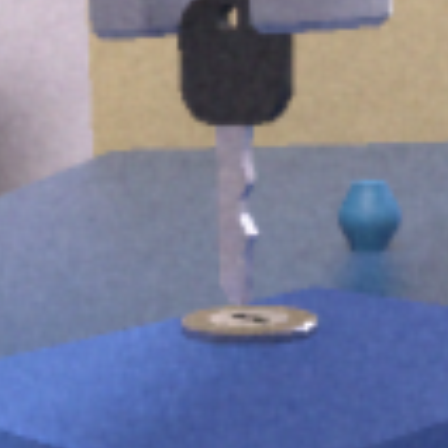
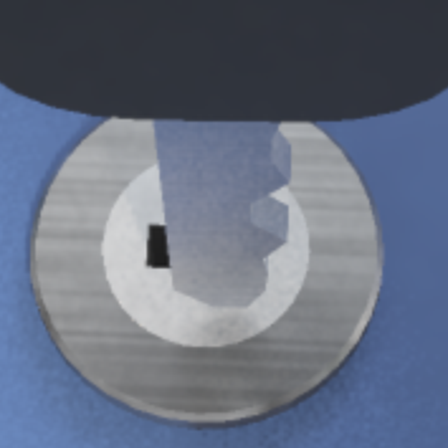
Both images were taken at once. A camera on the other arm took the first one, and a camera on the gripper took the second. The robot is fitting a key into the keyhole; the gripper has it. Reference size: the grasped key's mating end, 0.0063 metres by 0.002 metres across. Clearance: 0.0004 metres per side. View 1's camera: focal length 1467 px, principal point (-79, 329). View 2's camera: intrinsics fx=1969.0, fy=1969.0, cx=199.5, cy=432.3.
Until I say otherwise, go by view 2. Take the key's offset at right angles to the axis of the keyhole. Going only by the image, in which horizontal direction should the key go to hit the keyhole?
Leftward
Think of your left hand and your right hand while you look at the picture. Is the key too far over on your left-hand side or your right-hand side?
It's too far over on the right-hand side.
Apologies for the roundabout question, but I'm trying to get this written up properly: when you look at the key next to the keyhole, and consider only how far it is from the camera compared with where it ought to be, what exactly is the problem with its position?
It's too close to the camera
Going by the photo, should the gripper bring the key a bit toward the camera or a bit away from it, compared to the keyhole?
A bit away from the camera, 3.8 mm.
